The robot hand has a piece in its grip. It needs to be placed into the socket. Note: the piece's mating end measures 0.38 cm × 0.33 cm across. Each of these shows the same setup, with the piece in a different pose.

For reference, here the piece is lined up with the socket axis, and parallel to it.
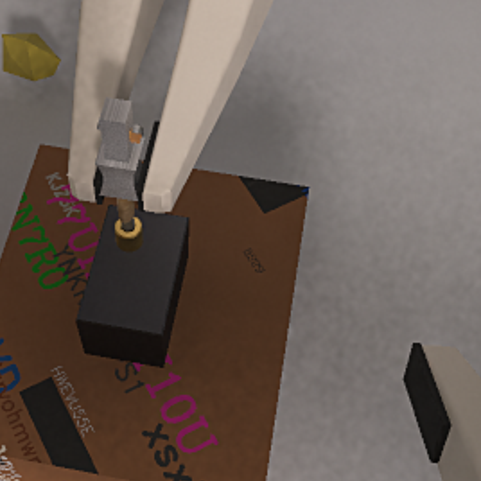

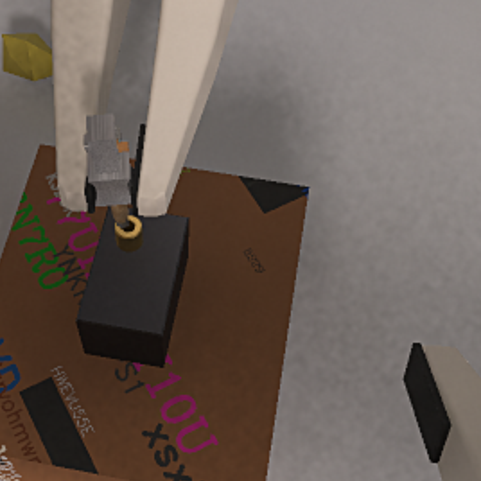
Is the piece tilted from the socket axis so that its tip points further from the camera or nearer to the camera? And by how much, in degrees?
further, 7 degrees
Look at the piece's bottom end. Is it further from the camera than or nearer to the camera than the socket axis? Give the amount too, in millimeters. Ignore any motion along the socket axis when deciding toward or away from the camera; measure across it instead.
nearer, 0.1 mm
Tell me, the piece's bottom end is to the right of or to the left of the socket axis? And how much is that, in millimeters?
left, 1.3 mm

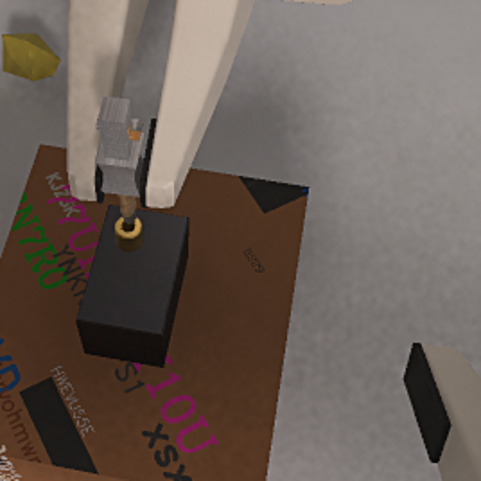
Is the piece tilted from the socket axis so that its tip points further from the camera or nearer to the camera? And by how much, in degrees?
further, 3 degrees
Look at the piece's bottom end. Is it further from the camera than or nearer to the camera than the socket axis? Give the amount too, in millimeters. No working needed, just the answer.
further, 0.9 mm
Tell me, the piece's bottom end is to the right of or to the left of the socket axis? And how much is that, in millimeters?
right, 0.8 mm

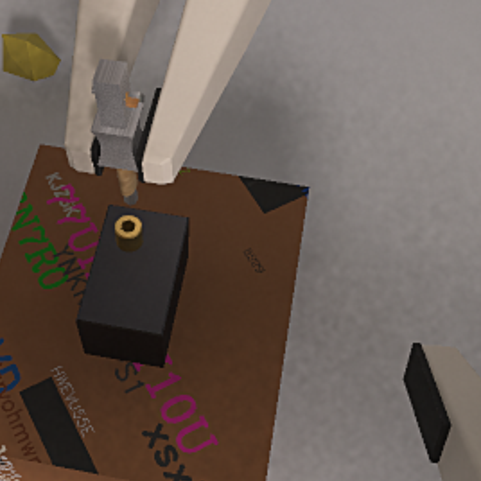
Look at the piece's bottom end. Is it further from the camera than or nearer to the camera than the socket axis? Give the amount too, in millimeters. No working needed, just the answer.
further, 1.1 mm
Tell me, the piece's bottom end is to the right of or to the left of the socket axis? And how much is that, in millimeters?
right, 1.5 mm

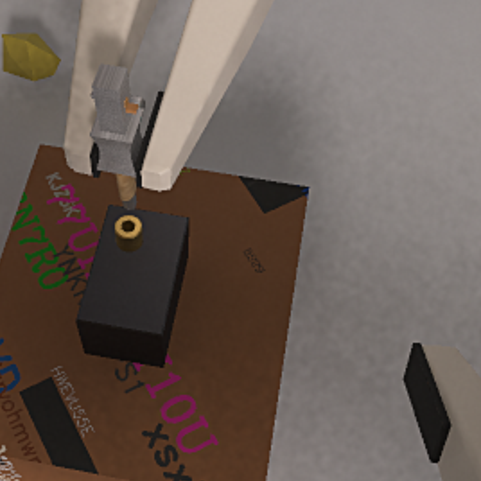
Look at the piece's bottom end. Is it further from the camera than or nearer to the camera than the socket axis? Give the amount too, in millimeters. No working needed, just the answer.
nearer, 0.3 mm
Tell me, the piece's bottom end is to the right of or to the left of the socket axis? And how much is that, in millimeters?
right, 1.1 mm

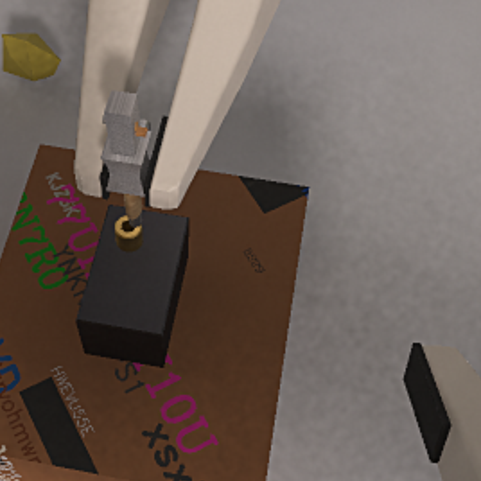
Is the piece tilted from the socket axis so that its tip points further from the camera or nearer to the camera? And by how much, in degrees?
nearer, 1 degree
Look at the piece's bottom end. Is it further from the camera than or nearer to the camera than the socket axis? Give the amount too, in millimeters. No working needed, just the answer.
nearer, 0.8 mm
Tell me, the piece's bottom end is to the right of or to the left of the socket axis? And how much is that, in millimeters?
right, 2.2 mm

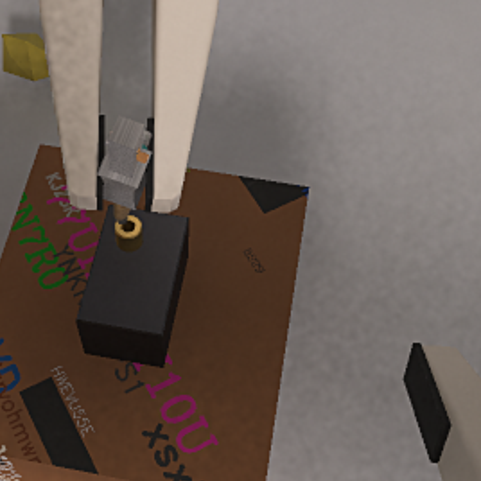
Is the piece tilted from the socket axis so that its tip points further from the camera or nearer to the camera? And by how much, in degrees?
further, 11 degrees
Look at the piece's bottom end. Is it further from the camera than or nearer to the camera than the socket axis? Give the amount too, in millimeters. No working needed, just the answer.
further, 1.2 mm
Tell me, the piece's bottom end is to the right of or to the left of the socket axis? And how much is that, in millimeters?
left, 1.6 mm

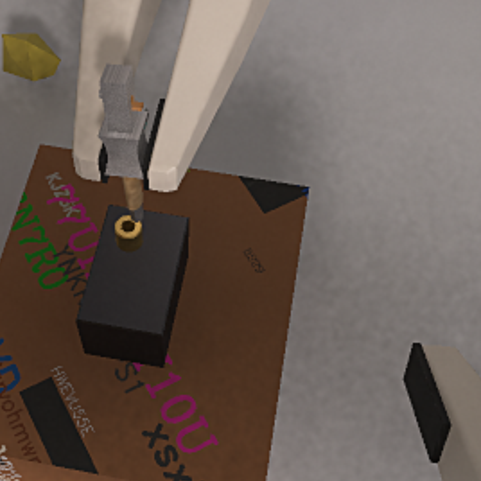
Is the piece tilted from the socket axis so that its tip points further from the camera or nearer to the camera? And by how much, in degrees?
nearer, 9 degrees
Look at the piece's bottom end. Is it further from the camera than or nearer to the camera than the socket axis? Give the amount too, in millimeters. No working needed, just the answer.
nearer, 0.3 mm
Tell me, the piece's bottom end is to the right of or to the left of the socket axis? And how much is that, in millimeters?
right, 2.8 mm
